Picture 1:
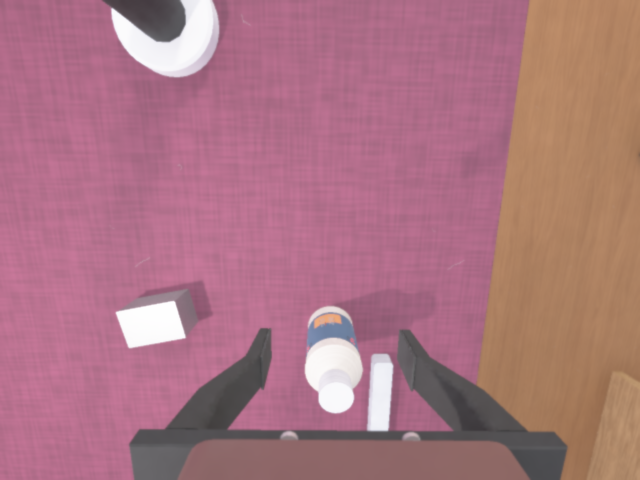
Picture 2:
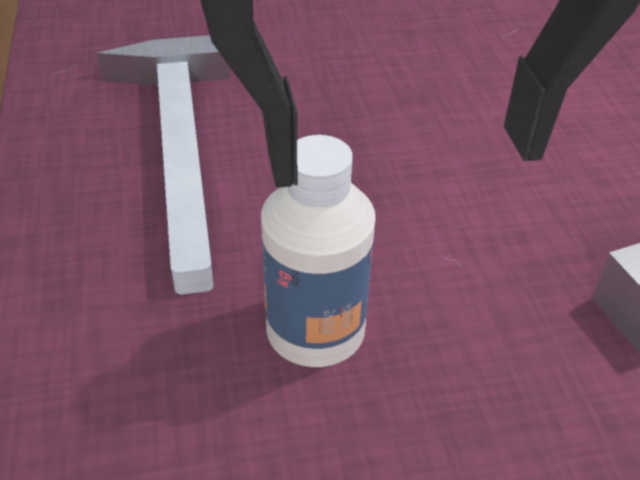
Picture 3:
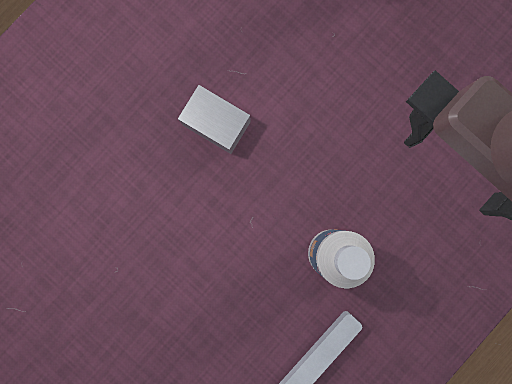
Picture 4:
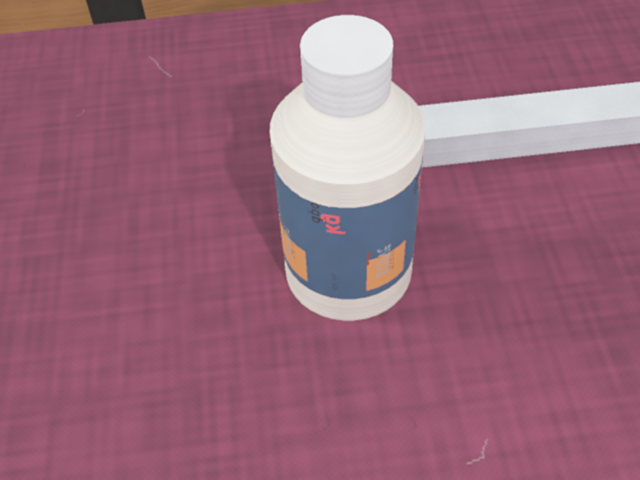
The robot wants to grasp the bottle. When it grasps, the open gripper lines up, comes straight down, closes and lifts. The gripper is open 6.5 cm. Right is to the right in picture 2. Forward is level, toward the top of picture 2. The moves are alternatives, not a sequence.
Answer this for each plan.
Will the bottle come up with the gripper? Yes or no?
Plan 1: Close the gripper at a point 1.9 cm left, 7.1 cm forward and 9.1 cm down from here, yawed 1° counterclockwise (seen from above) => No
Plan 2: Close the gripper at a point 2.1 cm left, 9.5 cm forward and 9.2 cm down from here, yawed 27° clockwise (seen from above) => Yes
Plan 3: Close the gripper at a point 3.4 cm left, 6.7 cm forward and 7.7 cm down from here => No
